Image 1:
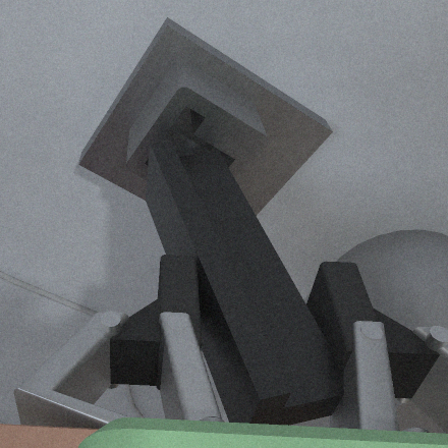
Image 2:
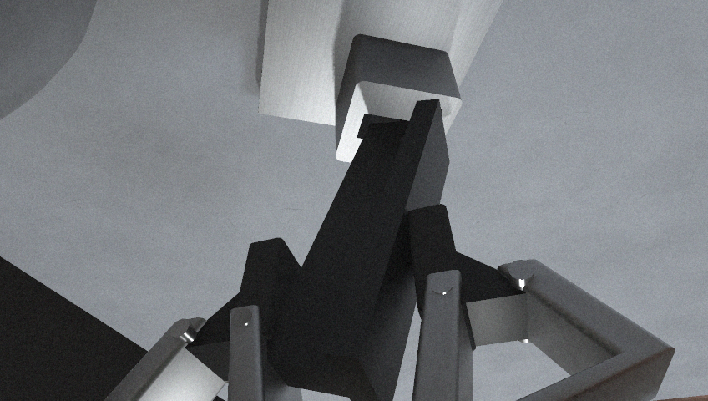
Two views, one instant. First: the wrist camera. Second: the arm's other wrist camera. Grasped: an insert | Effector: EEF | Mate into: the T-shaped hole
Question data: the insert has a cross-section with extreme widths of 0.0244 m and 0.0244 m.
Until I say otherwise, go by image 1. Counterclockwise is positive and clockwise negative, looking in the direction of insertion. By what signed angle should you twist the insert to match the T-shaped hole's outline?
-30°
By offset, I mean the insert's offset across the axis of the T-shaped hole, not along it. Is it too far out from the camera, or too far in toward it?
Too far out from the camera, 1.9 mm.
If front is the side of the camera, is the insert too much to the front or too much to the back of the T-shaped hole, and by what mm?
Too much to the back, 1.9 mm.
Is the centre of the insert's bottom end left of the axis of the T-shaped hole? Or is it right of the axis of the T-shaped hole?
left
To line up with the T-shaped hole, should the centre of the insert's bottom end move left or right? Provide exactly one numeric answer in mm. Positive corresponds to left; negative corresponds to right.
-4.7
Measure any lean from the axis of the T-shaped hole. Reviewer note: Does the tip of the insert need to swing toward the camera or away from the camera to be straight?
The tip needs to swing 14° away from the camera.
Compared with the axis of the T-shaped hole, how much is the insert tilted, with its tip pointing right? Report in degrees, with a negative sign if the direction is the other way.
-14
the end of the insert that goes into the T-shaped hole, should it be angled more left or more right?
right
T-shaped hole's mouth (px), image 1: (195, 153)
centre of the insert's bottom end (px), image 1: (182, 168)
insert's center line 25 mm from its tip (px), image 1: (207, 221)
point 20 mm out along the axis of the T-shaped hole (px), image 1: (199, 184)
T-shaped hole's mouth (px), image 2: (395, 131)
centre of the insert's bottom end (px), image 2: (408, 134)
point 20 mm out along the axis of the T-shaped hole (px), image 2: (401, 174)
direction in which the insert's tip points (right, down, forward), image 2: [0.29, -0.68, 0.67]
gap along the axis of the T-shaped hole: 5.7 mm
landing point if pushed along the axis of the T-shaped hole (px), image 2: (406, 123)
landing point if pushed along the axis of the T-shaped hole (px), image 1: (182, 160)
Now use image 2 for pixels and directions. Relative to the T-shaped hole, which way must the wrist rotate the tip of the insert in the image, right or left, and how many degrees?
Left, 17 degrees
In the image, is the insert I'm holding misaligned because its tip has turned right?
Yes
